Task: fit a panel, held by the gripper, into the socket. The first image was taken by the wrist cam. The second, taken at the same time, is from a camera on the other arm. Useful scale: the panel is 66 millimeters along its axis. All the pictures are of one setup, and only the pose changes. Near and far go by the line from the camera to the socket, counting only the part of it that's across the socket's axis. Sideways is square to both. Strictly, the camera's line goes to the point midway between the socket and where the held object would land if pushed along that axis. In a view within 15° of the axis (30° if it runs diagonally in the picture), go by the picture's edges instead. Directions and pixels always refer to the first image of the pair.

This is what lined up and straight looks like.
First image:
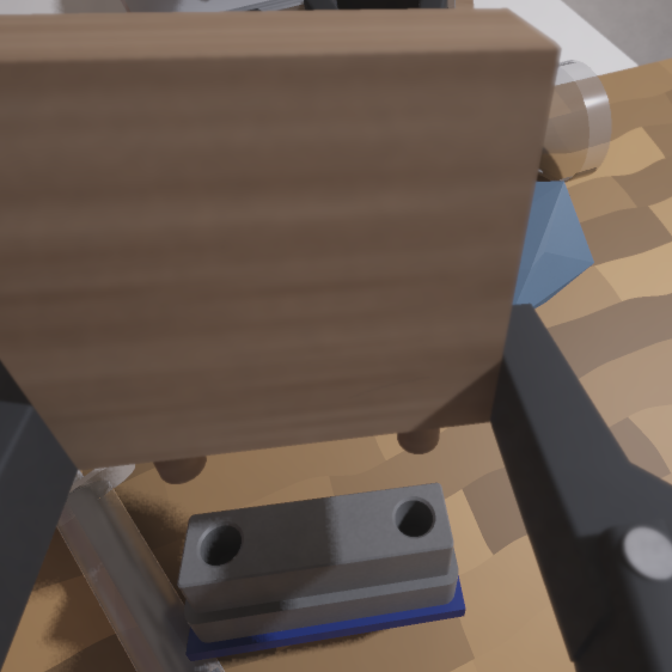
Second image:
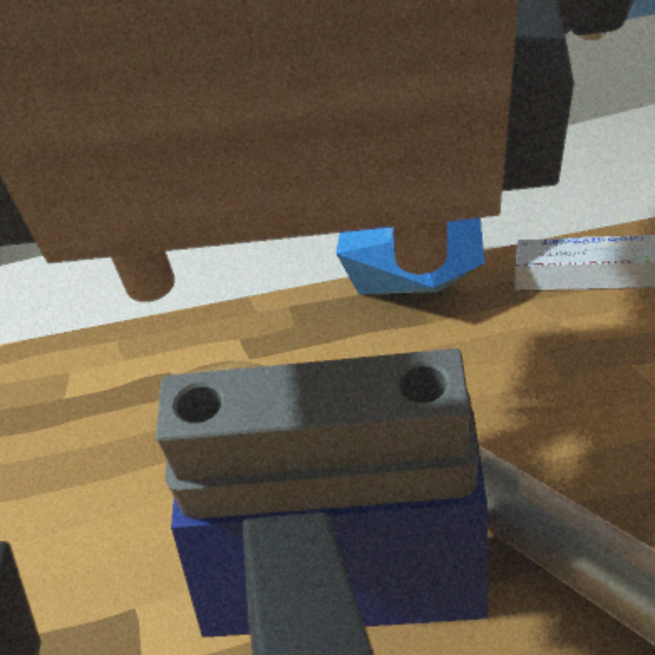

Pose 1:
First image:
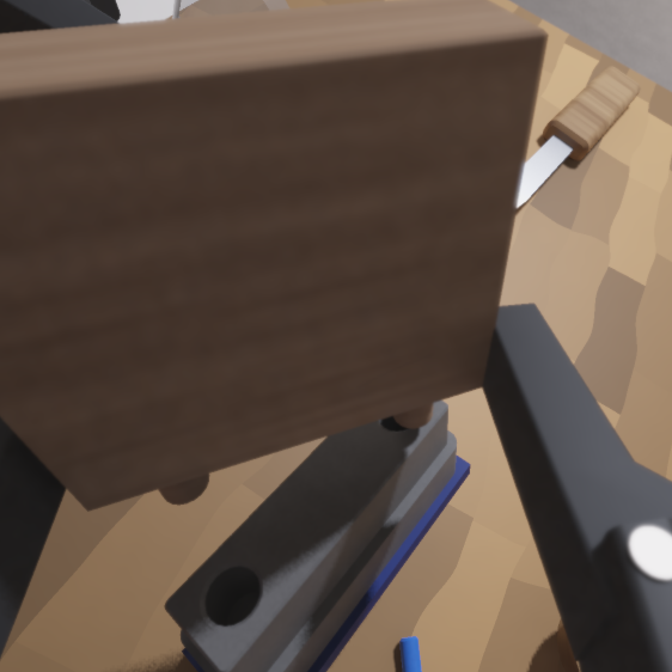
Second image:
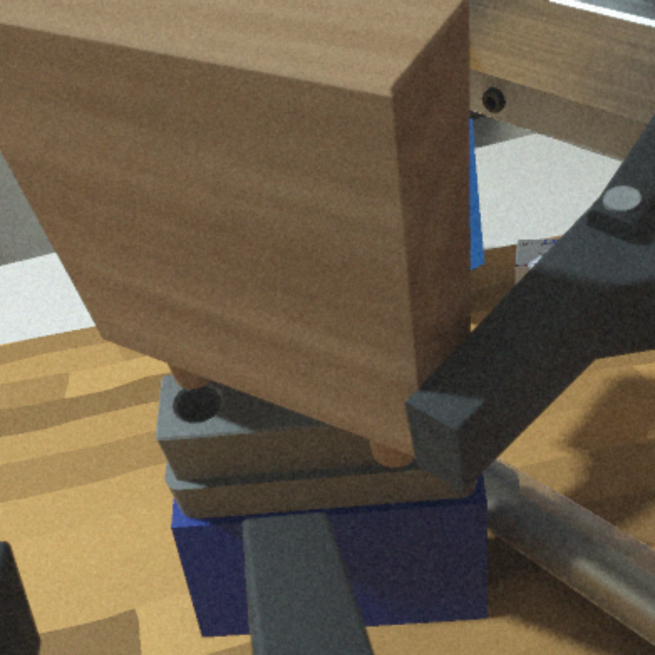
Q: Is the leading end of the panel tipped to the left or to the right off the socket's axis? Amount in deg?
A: Left, 3°
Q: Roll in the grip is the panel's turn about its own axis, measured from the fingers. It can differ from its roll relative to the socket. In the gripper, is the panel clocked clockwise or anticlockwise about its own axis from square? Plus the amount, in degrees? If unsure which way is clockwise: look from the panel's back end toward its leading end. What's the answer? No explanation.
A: Anticlockwise, 12°
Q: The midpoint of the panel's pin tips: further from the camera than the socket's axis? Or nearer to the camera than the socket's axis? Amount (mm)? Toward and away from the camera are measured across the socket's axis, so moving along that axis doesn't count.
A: Further, 7 mm
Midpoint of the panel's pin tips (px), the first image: [306, 446]
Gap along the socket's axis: 4 mm

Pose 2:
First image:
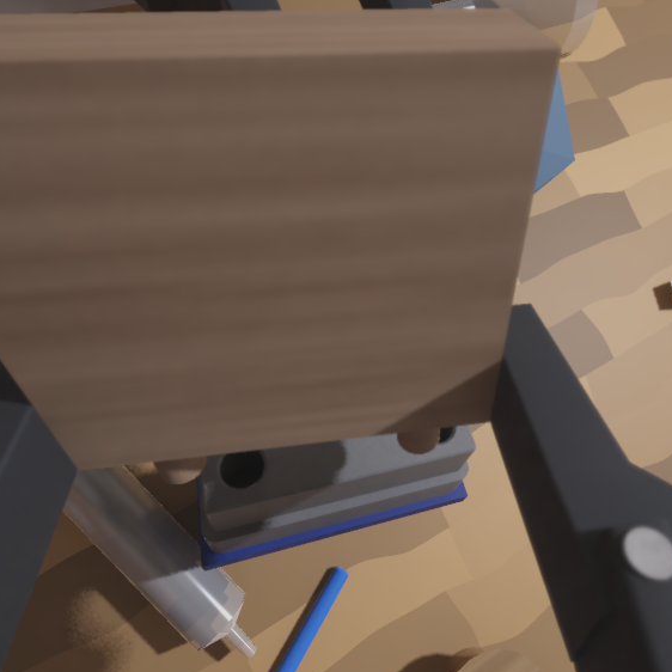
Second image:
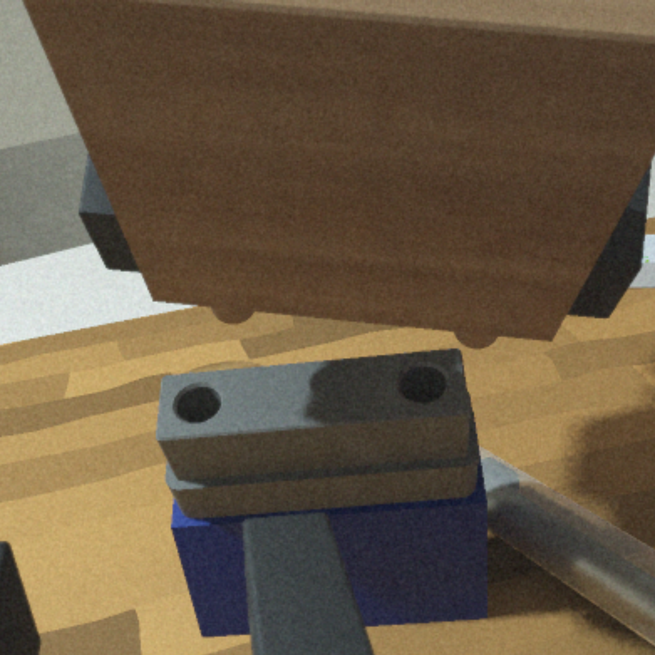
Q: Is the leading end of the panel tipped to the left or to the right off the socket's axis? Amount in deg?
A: Right, 10°
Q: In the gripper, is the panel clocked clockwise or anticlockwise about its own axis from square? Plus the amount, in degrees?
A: 0°
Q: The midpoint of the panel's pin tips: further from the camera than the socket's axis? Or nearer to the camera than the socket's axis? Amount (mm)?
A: Nearer, 7 mm
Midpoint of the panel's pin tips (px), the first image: [304, 451]
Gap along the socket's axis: 13 mm
